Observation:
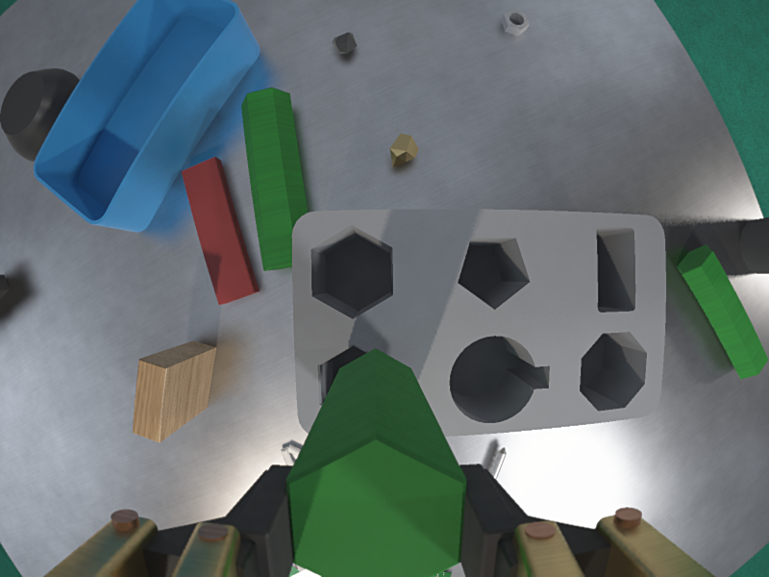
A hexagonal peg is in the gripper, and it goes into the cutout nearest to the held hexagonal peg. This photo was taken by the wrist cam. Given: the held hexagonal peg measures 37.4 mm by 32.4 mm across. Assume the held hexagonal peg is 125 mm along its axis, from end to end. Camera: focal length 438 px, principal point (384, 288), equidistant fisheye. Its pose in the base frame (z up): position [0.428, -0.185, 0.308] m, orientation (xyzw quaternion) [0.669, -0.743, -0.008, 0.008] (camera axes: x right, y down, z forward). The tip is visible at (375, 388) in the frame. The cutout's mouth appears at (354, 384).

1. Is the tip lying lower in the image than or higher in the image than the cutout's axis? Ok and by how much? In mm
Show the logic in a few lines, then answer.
Tip at (375, 388), cutout at (354, 384)
Gap along the axis ≈ 9.1 mm
Pushed straight in, it lands at (376, 383)
Its miss has a component of 1.1 px toward the top of the picture
Scale that way ≈ 2.02 px/mm
Offset = 1.1 / 2.02 = 0.5 mm
Final answer: Higher, 0.5 mm

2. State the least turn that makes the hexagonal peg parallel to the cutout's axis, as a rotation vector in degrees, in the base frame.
[-1, -2, 0]

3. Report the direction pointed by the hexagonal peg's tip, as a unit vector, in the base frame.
[-0.04, 0.02, -1.00]

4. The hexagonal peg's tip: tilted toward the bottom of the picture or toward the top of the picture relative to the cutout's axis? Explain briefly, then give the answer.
Tip at (375, 388)
50 mm back along its center line: (375, 418)
If it were straight, that would be at (373, 423)
The difference has a component of 5.1 px toward the top of the picture
At about 2.71 px/mm, that's 5.1 / 2.71 = 1.9 mm
Its tail end leans asin(1.9 / 50) = 2° that way, so its tip points toward the bottom of the picture
Final answer: Down

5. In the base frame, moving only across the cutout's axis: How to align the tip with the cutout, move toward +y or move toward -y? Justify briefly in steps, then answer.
Move to the right ≈ -10.3 mm, along [-0.10, -0.99, 0.00]
Move toward the bottom of the picture ≈ 0.6 mm, along [-0.99, 0.10, 0.00]
y: -10.3 × -0.99 + 0.6 × 0.1 = 10.3 mm
Final answer: +y

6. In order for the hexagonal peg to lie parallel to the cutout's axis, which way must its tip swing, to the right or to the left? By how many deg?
Right, 1 deg

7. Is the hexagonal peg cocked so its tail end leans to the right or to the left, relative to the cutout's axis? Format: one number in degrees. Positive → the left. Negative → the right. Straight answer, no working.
-1

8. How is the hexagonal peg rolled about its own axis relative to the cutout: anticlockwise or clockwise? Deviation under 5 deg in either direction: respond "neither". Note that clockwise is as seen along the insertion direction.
neither

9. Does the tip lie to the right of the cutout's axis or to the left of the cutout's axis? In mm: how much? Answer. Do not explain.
Right, 10.3 mm

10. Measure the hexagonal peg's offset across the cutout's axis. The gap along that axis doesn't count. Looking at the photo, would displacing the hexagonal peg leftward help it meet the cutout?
Yes

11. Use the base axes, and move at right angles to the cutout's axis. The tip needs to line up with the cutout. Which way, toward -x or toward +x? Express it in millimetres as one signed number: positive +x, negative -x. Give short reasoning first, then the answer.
Move to the right ≈ -10.3 mm, along [-0.10, -0.99, 0.00]
Move toward the bottom of the picture ≈ 0.6 mm, along [-0.99, 0.10, 0.00]
x: -10.3 × -0.1 + 0.6 × -0.99 = 0.4 mm
Final answer: +0.4

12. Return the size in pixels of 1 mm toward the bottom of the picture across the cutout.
2.0

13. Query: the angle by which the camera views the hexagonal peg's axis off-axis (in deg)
12 deg

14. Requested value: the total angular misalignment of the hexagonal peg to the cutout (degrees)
2 deg
